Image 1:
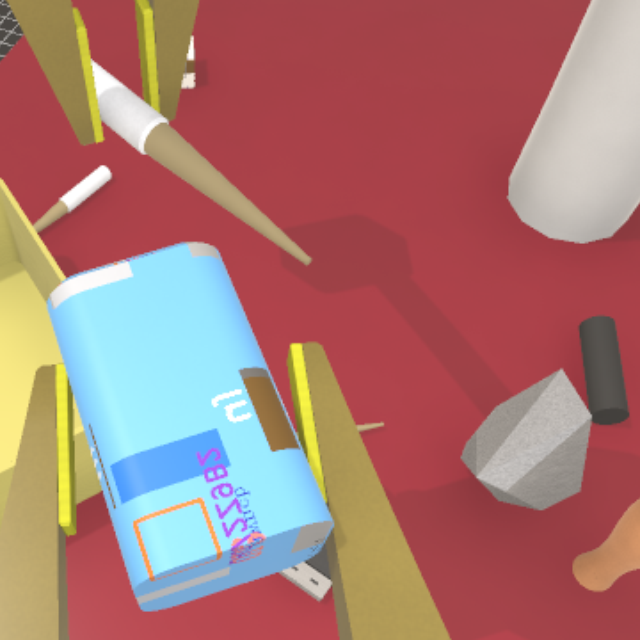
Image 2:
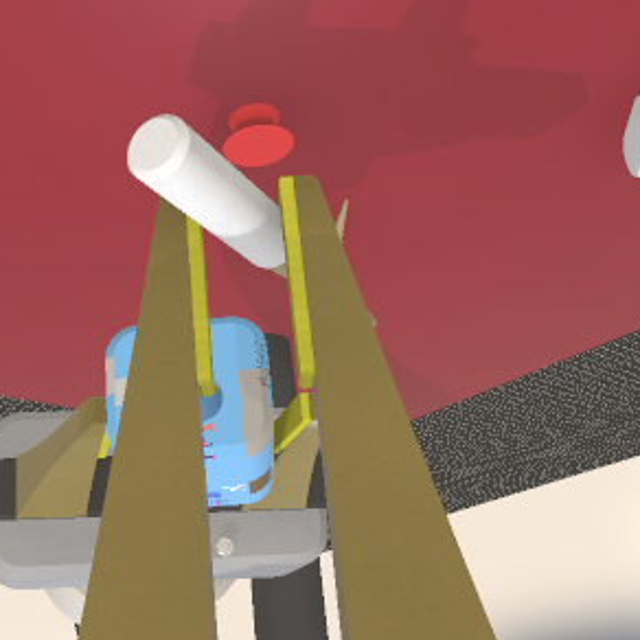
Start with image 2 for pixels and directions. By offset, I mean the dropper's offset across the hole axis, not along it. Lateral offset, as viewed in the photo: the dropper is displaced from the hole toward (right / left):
Right

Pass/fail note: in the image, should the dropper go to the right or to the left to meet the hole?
To the left

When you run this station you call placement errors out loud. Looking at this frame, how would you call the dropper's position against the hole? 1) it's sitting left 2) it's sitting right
2

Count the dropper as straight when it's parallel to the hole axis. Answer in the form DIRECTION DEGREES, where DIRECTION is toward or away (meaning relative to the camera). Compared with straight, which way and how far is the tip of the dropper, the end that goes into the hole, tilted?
away 4

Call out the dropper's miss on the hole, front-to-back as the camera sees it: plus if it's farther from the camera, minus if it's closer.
+16 mm

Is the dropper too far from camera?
Yes

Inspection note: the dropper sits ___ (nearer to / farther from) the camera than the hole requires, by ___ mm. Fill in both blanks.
Farther from, 16 mm

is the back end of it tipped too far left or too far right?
left

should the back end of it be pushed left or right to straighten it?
right
